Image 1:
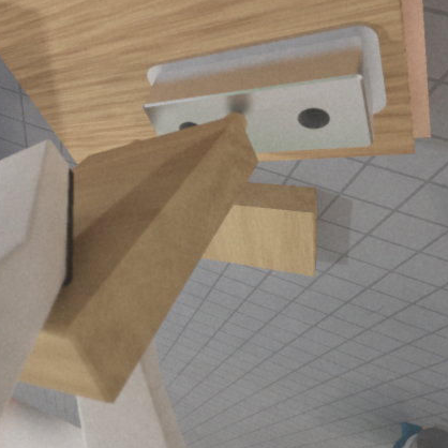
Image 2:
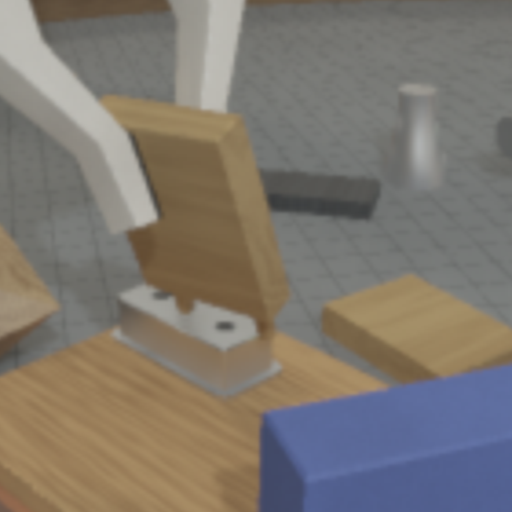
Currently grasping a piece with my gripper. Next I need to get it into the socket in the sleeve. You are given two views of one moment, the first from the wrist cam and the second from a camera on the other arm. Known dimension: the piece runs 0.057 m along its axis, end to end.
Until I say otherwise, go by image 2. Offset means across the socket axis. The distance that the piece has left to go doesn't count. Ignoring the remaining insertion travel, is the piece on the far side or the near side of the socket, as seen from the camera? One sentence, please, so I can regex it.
It is on the near side.
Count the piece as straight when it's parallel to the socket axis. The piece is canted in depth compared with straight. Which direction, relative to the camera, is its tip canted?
Away from the camera
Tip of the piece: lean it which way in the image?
Left
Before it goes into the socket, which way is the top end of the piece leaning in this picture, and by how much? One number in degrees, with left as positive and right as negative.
13°
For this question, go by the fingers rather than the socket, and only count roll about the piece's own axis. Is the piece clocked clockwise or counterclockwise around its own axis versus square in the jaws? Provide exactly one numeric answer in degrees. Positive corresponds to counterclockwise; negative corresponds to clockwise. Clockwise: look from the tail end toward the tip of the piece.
+12
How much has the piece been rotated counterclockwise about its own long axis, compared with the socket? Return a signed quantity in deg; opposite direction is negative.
+11
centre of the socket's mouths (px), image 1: [247, 125]
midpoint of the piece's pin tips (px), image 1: [184, 135]
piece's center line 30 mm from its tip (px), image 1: [107, 218]
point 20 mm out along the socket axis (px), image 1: [228, 210]
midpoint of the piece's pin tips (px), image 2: [226, 322]
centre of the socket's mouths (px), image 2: [192, 310]
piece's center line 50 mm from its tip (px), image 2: [167, 143]
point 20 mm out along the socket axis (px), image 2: [189, 231]
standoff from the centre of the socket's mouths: 0.16 cm
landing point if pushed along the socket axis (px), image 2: [226, 328]
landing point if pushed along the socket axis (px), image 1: [186, 129]
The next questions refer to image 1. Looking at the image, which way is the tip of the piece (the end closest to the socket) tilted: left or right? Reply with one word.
right
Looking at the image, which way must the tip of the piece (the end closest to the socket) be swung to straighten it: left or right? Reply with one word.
left
